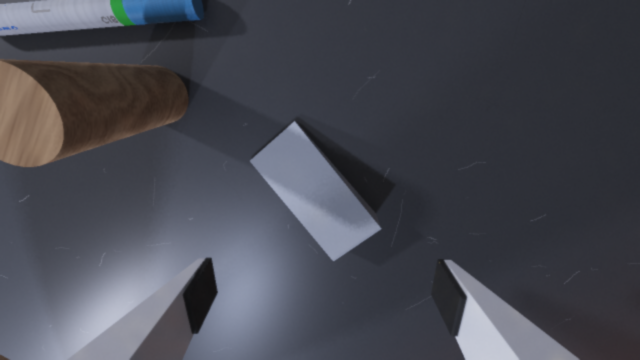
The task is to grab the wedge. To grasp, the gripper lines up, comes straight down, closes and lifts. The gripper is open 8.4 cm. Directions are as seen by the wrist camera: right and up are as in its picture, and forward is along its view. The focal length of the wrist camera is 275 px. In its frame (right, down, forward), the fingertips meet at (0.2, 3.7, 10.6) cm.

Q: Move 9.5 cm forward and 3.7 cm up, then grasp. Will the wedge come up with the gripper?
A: No
